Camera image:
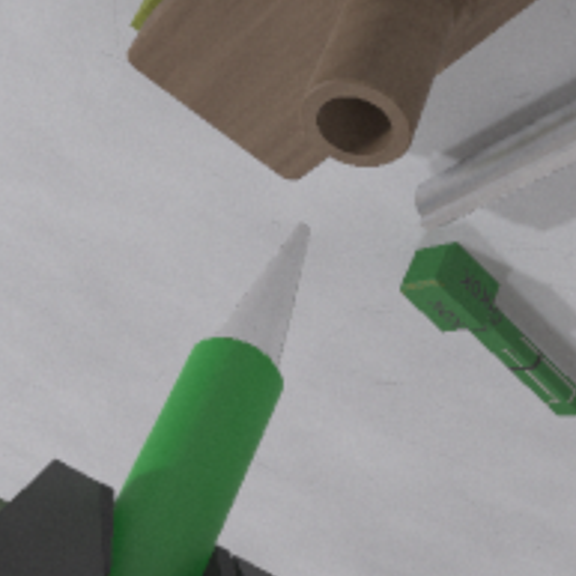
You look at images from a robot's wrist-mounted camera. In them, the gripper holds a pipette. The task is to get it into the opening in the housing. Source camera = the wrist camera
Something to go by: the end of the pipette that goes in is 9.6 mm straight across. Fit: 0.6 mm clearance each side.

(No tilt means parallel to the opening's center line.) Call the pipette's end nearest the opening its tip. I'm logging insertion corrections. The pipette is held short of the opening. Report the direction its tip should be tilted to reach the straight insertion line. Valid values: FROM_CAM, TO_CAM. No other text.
TO_CAM

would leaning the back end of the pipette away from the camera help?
yes

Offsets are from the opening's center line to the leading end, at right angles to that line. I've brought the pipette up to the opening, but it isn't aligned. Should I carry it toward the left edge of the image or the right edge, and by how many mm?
The right edge, 1.1 mm

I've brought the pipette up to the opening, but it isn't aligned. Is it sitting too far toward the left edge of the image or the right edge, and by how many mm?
The left edge, 1.1 mm

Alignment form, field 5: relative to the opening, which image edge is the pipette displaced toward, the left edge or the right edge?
Left edge

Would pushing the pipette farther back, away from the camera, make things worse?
Yes

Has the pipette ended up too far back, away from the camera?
Yes

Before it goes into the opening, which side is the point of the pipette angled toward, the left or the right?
It's angled toward the right.
